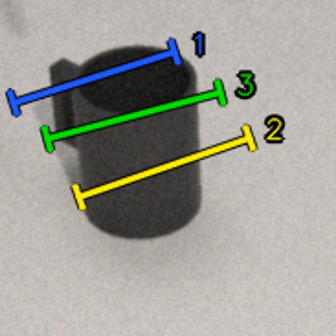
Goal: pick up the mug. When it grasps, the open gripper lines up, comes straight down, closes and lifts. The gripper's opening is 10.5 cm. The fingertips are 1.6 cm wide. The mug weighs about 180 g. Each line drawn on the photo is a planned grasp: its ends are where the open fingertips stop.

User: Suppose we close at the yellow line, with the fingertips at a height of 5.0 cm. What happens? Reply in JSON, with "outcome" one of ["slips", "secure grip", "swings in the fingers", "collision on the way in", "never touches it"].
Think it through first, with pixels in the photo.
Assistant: Open fingertips: (79, 197) and (249, 138)
Way in: clear.
The fingers overlap it by 3.6 cm from their tips.
They meet a corner or a slope.
That's too steep for friction to hold.
Answer: {"outcome": "slips"}
